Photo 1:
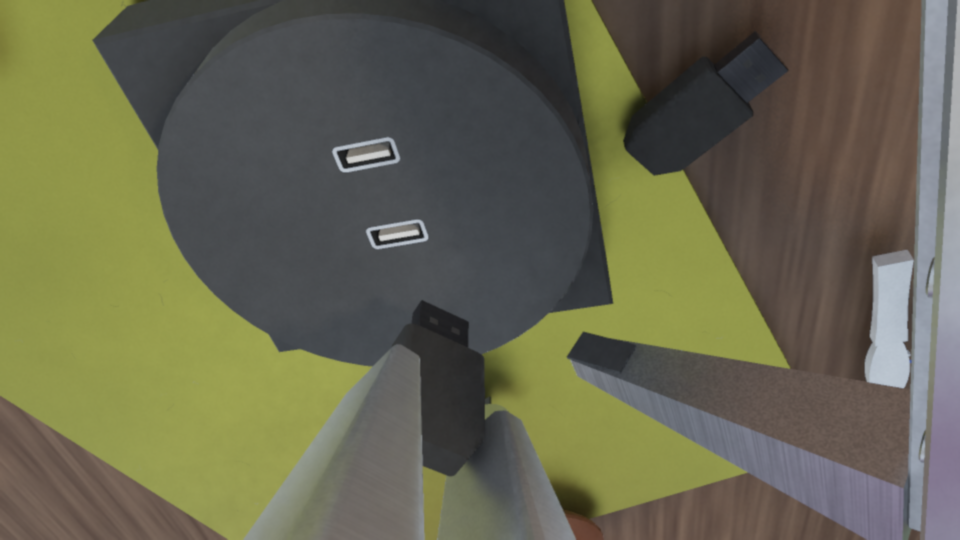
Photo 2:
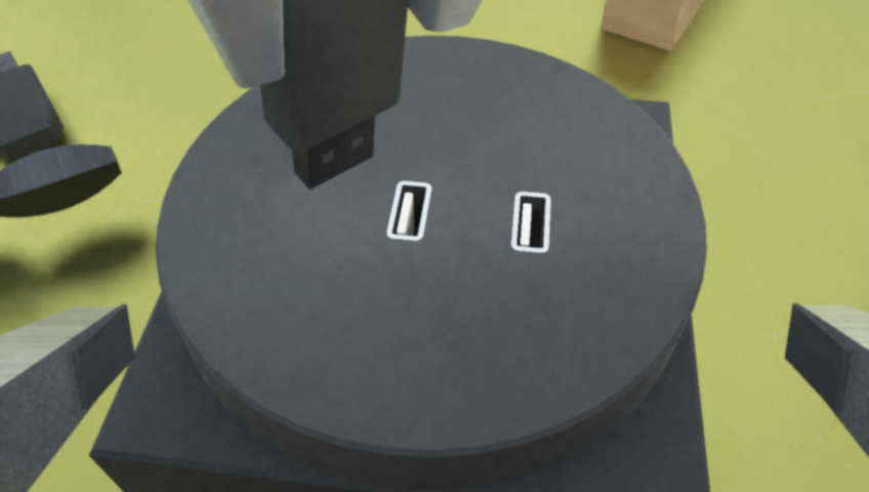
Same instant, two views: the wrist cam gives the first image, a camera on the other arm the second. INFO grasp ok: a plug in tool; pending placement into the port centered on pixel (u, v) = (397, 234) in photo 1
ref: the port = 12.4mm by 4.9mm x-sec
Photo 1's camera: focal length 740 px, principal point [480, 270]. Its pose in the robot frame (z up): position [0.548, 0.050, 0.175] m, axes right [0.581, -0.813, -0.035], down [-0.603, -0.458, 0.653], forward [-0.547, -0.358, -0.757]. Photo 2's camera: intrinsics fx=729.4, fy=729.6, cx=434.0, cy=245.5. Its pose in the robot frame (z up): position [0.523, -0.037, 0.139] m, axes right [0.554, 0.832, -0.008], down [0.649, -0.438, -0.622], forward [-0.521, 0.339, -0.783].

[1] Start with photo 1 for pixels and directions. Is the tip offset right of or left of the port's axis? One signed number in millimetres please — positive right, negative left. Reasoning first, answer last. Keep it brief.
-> Tip at [440, 317], port at [397, 234]
Gap along the axis ≈ 20.1 mm
Pushed straight in, it lands at [447, 259]
Its miss has a component of 52.8 px right
Scale that way ≈ 4.2 px/mm
Offset = 52.8 / 4.2 = 12.6 mm
Answer: 12.6
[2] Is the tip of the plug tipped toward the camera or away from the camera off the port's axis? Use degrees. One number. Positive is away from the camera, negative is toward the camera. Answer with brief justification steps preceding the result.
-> Tip at [440, 317]
30 mm back along its center line: [433, 413]
If it were straight, that would be at [429, 427]
The difference has a component of 13.6 px toward the camera
At about 3.3 px/mm, that's 13.6 / 3.3 = 4.1 mm
Its tail end leans asin(4.1 / 30) = 8° that way, so its tip points away from the camera
Answer: 8
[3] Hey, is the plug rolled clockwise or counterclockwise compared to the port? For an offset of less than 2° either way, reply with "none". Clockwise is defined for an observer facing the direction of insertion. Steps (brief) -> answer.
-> Across its tip, its midline runs from [416, 306] to [464, 328]
Matched to the port, that would run from [414, 322] to [467, 312]
So it's rolled about 43° clockwise
Answer: clockwise
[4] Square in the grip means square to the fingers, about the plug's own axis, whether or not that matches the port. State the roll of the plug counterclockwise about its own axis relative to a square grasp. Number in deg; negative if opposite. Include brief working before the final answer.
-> Across its tip, its midline runs from [416, 306] to [464, 328]
Square in the fingers, that would run from [419, 303] to [461, 331]
So it's rolled about 10° counterclockwise
Answer: 10
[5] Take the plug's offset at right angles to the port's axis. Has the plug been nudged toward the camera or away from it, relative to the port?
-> Away from it
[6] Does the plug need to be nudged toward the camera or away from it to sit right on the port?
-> Toward it
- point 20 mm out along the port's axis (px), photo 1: [386, 291]
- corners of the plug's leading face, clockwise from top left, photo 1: [421, 298], [469, 321], [459, 334], [412, 313]
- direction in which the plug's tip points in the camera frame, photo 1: [0.00, -0.55, 0.84]
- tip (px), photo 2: [334, 164]
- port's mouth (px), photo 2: [409, 209]
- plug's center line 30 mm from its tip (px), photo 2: [332, 4]
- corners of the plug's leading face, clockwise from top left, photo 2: [293, 172], [357, 139], [374, 157], [309, 191]
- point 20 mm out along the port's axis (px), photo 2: [405, 128]
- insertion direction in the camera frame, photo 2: [0.01, 0.62, 0.78]
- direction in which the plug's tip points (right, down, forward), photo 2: [-0.11, 0.55, 0.83]
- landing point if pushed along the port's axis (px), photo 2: [347, 245]
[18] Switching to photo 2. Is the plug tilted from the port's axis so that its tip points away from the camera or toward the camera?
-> away
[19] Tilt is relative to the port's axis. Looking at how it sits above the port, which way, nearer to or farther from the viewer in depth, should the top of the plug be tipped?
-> Away from the viewer
